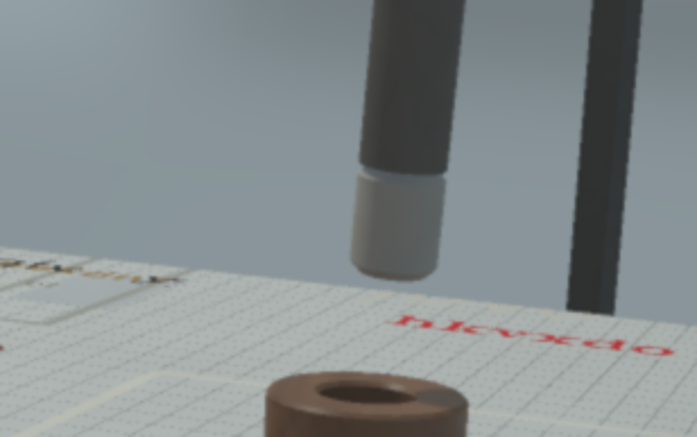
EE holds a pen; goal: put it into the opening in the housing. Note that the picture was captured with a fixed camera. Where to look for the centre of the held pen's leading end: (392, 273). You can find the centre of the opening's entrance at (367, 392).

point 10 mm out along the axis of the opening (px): (374, 289)
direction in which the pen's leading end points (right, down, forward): [-0.11, 0.94, 0.32]
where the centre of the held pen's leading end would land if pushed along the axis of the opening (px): (385, 385)
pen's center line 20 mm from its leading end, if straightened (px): (405, 63)
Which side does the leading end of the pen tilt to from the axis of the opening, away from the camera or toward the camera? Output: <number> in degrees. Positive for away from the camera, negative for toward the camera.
4
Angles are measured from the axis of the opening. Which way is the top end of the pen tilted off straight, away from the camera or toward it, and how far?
Toward the camera, 4 degrees
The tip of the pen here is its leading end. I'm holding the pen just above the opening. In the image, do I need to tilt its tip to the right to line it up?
Yes
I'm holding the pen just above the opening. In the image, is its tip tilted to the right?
No
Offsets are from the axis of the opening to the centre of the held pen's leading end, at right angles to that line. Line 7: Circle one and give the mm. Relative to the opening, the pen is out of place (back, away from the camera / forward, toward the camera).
Back, away from the camera, 3.5 mm
